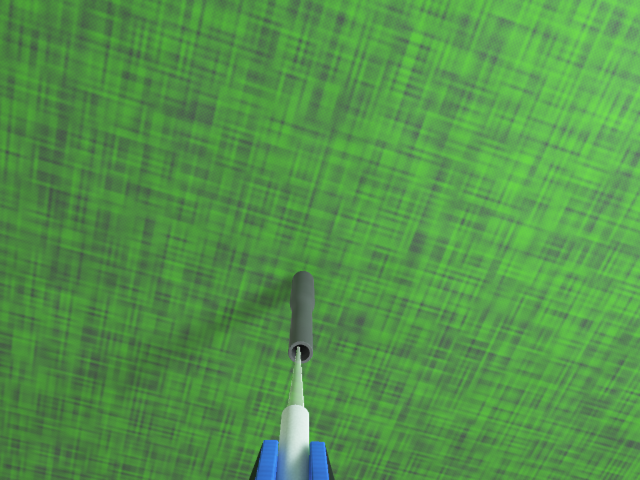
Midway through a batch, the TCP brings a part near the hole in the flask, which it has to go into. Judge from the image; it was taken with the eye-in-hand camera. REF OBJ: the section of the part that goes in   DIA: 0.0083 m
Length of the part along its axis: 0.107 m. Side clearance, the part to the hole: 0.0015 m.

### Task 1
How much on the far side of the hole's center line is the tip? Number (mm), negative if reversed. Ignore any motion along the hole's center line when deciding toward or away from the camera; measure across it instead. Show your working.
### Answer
Tip at [298, 347], hole at [300, 352]
Gap along the axis ≈ 0.2 mm
Pushed straight in, it lands at [298, 347]
Its miss has a component of 5.4 px towards the camera
Scale that way ≈ 1.48 px/mm
Offset = 5.4 / 1.48 = 3.6 mm
Answer: -3.6

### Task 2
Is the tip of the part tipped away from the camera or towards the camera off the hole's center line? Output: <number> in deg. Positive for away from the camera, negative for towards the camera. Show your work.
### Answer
Tip at [298, 347]
50 mm back along its center line: [295, 407]
If it were straight, that would be at [295, 404]
The difference has a component of 3.5 px away from the camera
At about 1.82 px/mm, that's 3.5 / 1.82 = 1.9 mm
Its tail end leans asin(1.9 / 50) = 2° that way, so its tip points towards the camera
Answer: -2
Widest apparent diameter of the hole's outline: 19 px
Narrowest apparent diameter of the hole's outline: 16 px
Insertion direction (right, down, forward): [-0.01, -0.26, 0.97]
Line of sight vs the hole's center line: 31°
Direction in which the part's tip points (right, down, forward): [0.00, -0.30, 0.95]
